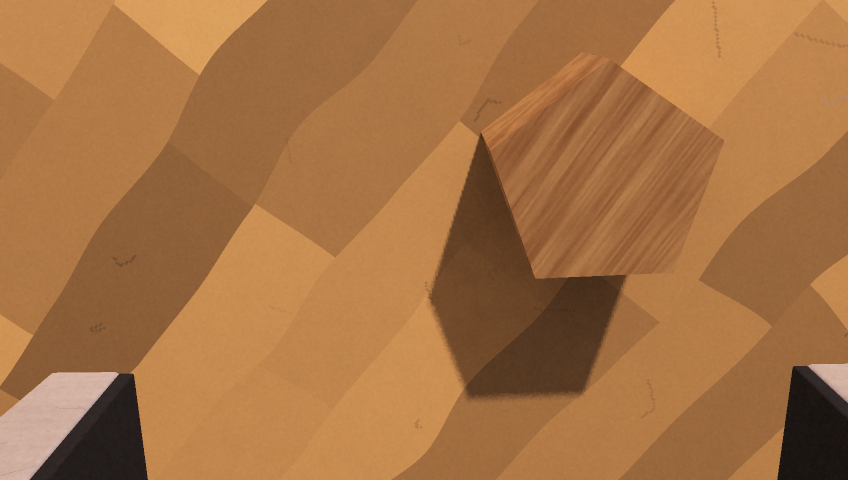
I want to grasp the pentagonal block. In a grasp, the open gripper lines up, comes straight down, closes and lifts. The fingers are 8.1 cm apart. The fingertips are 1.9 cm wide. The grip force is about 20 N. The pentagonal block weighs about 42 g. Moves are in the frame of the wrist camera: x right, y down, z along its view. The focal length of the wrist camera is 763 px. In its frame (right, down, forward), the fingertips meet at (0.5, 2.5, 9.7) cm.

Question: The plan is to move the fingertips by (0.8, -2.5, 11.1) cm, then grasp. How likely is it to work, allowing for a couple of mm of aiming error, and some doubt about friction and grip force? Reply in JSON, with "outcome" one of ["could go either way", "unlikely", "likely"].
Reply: {"outcome": "unlikely"}

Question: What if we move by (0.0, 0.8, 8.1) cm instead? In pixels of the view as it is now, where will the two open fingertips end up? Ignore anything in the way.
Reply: (271, 385) and (619, 381)
